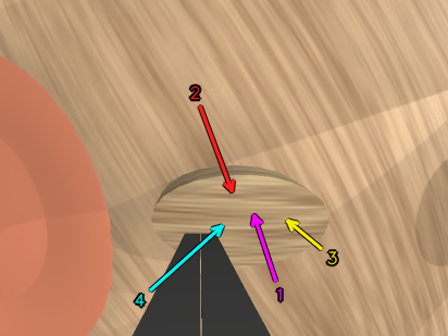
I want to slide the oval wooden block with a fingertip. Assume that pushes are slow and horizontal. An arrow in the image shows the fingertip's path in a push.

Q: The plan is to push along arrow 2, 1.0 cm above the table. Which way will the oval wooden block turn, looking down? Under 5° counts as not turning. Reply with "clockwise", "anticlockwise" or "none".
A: none
